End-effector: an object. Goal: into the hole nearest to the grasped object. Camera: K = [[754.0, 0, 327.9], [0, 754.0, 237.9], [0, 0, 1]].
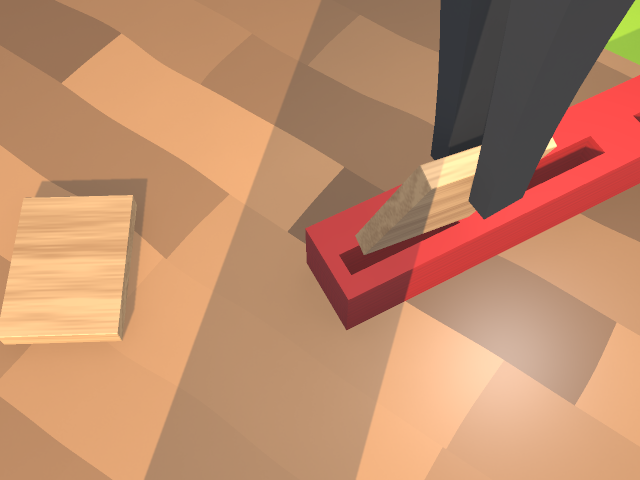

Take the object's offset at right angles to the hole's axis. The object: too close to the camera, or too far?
Too far

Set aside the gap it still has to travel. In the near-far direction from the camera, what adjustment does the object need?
Move it nearer the camera.

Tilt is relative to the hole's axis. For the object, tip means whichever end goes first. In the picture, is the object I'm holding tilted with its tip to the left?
Yes

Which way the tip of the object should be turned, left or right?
It should be turned to the right.

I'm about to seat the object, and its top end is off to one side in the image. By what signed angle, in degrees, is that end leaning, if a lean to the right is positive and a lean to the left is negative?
16.6°

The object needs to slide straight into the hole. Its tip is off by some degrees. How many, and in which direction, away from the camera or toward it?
7.1 degrees, away from the camera.

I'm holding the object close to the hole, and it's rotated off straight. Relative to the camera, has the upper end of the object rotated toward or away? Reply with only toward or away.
toward

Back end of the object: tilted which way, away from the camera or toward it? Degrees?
Toward the camera, 7.1°

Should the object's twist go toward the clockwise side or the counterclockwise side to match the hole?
counterclockwise

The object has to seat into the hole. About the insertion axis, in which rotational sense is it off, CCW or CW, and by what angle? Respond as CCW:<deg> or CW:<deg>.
CW:2.7

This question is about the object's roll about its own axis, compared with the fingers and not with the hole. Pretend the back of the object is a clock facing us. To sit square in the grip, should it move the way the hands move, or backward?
It should move backward, 4.9°.

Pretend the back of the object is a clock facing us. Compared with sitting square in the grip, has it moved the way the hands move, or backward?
It has moved the way the hands move, 4.9°.

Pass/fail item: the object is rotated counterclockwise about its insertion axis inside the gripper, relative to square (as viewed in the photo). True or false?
False

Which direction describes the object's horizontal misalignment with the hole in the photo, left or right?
Right

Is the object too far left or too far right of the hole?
right
